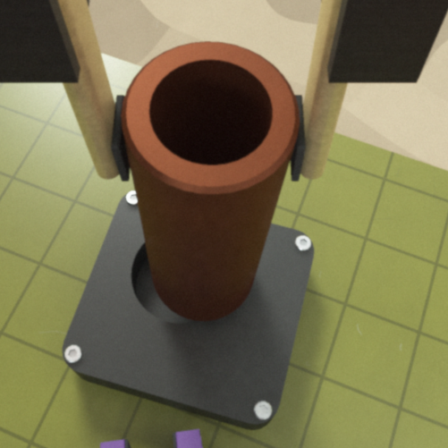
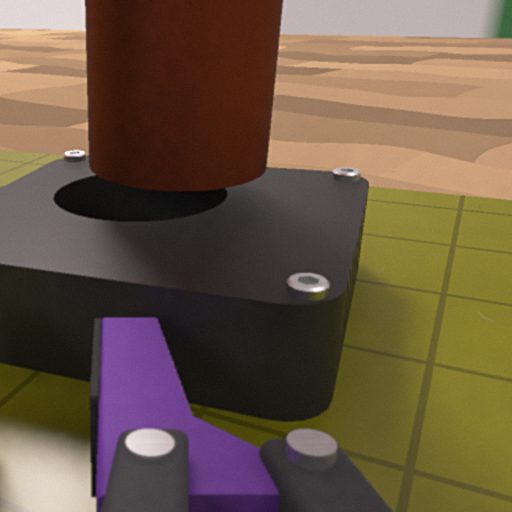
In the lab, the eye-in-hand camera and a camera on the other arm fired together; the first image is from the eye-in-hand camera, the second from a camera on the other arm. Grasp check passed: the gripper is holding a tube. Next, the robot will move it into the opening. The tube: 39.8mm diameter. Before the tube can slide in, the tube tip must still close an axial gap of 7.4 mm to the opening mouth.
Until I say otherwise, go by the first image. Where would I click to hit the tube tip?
(203, 270)
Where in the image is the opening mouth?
(182, 272)
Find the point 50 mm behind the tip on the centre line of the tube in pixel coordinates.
(205, 222)
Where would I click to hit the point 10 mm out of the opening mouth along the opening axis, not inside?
(181, 264)
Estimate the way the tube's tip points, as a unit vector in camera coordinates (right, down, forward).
[-0.05, 0.44, 0.90]
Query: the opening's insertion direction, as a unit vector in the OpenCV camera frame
[-0.02, 0.46, 0.89]
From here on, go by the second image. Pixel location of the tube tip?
(176, 163)
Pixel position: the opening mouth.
(139, 192)
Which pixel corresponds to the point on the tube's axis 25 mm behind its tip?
(180, 46)
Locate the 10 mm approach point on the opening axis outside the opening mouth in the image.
(139, 150)
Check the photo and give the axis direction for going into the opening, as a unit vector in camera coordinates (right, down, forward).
[0.04, 0.91, 0.41]
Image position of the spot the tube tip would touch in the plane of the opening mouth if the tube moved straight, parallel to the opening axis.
(176, 194)
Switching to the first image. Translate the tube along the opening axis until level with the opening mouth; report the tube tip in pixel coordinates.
(203, 276)
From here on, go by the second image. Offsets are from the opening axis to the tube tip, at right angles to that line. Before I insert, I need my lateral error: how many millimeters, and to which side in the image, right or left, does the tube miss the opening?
8.5 mm, right
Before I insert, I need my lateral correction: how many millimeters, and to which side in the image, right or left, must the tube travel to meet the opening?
8.5 mm, left
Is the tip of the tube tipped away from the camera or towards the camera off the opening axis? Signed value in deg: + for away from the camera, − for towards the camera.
1
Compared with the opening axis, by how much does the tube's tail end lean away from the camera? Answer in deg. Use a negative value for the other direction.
-1
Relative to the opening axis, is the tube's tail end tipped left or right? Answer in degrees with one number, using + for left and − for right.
-2
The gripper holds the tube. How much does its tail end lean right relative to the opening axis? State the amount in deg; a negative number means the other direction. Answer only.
2
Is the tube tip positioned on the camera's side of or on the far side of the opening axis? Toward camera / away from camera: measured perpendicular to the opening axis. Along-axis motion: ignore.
Camera's side
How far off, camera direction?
2.0 mm too close to the camera.
